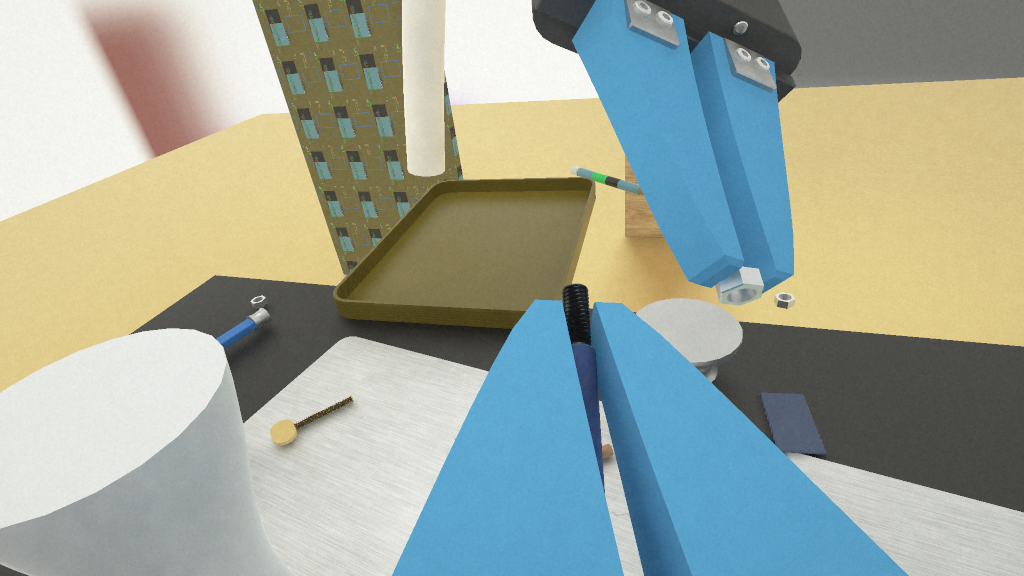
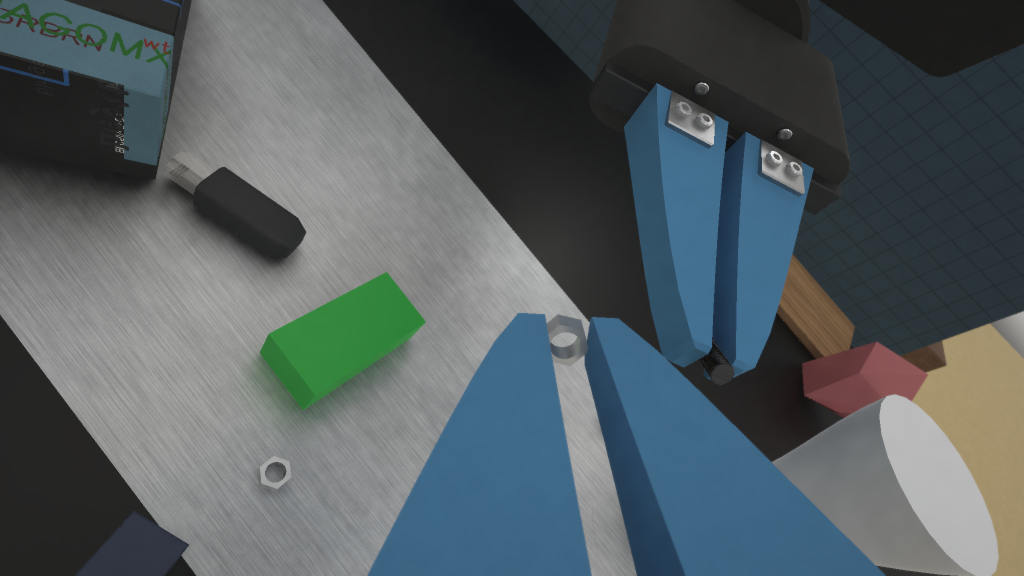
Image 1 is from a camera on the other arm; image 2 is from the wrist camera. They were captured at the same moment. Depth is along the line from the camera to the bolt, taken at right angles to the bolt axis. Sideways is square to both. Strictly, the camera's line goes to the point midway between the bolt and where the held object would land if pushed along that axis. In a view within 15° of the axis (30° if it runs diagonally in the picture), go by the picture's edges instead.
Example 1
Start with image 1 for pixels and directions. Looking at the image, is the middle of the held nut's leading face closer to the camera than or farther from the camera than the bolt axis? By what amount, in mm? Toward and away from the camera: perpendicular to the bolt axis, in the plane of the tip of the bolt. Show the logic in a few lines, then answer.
Image 1: leading end at (741, 295), bolt at (575, 289)
Image 2: leading end at (562, 334), bolt at (722, 374)
Let g be the gap along the axis, d the offset away from image 1's camera, and s the offset to the right in image 1
s ≈ 36.8 mm
In image 1 it looks -3.4 mm out along the axis: 0.87 g - 0.49 d + 0.09 s = -3.4
In image 2 it looks -24.6 mm across the axis (right is positive): -0.99 d - 0.13 s = -24.6
Solving: g = 3.6 mm, d = 20.0 mm
=> farther, 20.0 mm
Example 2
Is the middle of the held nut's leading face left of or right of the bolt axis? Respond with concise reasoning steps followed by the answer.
Leading end at (741, 295), bolt at (575, 289)
Gap along the axis ≈ 3.5 mm
Pushed straight on, it lands at (744, 308)
Its miss has a component of 165.0 px right
Scale that way ≈ 4.49 px/mm
Offset = 165.0 / 4.49 = 36.7 mm
=> right
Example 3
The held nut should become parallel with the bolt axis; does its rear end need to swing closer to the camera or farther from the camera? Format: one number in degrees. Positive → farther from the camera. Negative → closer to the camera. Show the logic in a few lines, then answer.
Leading end at (741, 295)
10 mm back along its center line: (731, 261)
If it were straight, that would be at (733, 260)
The difference has a component of 0.1 px farther from the camera
At about 2.08 px/mm, that's 0.1 / 2.08 = 0.0 mm
Its rear end leans asin(0.0 / 10) = 0° that way
=> 0
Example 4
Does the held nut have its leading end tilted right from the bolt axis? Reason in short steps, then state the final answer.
Leading end at (741, 295)
10 mm back along its center line: (731, 261)
If it were straight, that would be at (733, 260)
The difference has a component of 1.8 px left
At about 4.32 px/mm, that's 1.8 / 4.32 = 0.4 mm
Its rear end leans asin(0.4 / 10) = 2° that way, so its leading end points right
=> yes
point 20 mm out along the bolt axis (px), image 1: (571, 218)
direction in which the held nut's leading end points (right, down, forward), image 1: [0.01, 0.86, -0.51]
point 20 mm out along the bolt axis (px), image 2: (757, 426)
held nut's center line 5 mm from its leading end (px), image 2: (565, 345)
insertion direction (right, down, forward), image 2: [0.02, -0.39, 0.92]
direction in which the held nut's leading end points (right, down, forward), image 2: [0.00, -0.42, 0.91]
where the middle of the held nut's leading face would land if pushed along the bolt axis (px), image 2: (561, 327)
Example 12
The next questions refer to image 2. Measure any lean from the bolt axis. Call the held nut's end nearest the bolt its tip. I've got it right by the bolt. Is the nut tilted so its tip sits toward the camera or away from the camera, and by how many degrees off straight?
Tip toward the camera, 2°
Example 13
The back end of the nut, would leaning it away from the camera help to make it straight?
No
